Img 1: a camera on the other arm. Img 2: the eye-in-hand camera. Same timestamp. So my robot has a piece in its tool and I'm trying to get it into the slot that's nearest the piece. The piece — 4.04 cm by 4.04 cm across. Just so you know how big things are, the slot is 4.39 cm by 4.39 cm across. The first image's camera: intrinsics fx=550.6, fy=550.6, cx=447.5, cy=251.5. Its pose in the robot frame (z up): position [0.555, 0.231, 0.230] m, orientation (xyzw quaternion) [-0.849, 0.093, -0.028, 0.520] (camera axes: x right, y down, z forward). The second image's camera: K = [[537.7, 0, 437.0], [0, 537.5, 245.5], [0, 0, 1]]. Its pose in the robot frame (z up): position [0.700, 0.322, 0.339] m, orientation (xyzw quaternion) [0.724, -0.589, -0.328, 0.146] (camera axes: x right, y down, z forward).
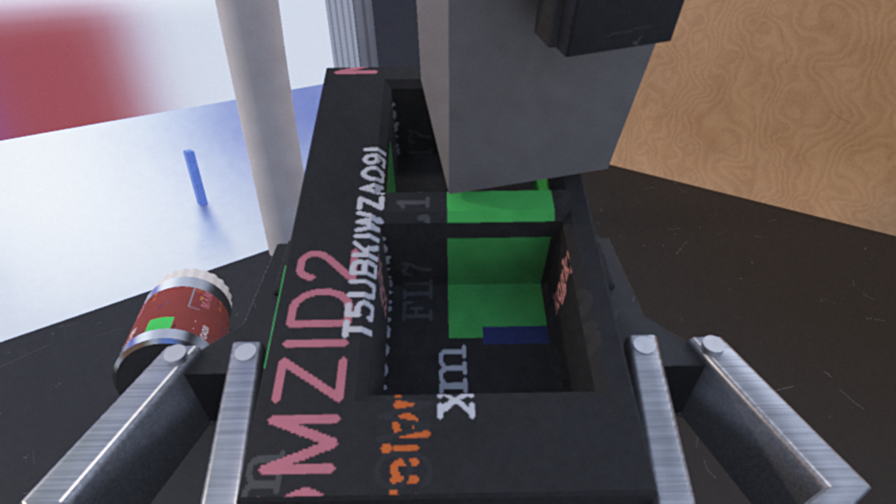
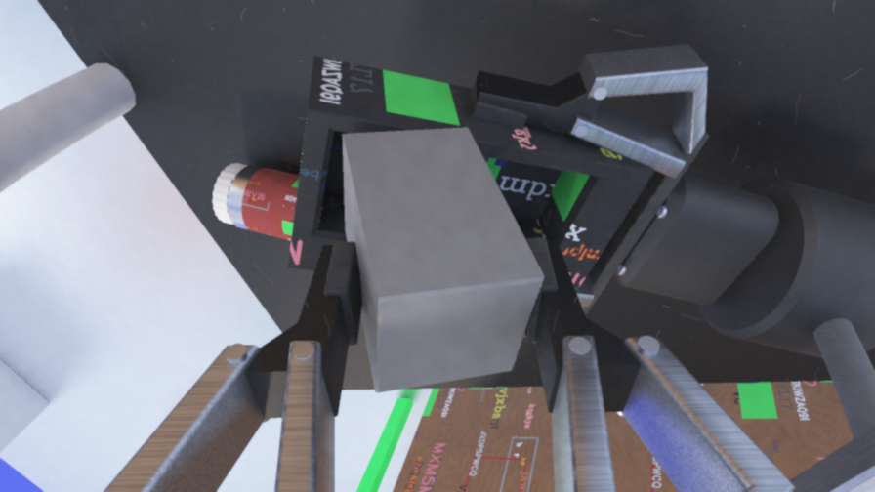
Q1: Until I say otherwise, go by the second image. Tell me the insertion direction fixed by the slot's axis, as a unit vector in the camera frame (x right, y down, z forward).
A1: [-0.11, -0.68, 0.72]
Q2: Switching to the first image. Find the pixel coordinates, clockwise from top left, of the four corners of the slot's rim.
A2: (390, 83), (536, 81), (557, 184), (382, 187)
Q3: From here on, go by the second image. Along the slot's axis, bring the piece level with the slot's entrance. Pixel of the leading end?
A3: (402, 173)
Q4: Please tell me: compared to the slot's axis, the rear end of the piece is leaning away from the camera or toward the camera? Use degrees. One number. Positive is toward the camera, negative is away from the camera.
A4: -2
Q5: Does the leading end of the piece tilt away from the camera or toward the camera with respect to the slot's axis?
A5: Toward
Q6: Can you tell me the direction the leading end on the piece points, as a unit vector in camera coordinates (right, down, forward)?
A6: [-0.24, -0.69, 0.68]
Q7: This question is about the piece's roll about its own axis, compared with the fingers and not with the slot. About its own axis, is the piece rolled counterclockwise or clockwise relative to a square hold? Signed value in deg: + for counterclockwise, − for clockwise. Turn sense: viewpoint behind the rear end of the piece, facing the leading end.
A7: -7
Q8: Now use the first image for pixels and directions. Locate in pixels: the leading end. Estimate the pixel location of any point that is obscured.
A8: (508, 124)
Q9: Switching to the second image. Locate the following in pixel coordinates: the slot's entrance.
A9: (386, 196)
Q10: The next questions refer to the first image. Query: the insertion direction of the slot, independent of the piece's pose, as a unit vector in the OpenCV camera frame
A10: [0.00, 0.62, 0.78]
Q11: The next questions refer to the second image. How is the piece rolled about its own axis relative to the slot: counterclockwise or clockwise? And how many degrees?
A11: 10° counterclockwise
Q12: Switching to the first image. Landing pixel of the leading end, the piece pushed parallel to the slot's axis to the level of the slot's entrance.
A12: (507, 136)
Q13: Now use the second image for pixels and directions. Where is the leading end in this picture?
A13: (402, 179)
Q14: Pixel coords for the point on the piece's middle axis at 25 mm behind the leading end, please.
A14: (418, 228)
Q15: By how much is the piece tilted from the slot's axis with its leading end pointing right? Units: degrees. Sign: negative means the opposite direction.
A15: -7
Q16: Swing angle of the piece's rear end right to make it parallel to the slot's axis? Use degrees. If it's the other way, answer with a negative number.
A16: -7
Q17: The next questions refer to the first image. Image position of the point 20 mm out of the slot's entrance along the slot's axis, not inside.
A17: (468, 64)
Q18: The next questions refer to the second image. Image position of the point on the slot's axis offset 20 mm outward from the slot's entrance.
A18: (389, 233)
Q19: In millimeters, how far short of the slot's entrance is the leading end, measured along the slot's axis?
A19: 4.1 mm
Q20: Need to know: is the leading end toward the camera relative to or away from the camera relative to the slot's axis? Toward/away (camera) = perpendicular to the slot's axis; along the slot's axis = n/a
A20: Toward
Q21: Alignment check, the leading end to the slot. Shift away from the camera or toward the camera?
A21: Away
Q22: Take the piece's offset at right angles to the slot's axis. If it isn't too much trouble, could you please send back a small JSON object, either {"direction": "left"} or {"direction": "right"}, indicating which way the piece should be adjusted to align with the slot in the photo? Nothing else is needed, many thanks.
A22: {"direction": "left"}
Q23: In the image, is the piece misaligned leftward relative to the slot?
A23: No
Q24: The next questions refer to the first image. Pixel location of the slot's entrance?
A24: (466, 129)
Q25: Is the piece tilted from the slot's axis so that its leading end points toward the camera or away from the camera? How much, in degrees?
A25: 8° away
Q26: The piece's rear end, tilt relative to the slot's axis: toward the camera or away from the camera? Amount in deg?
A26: 8° toward
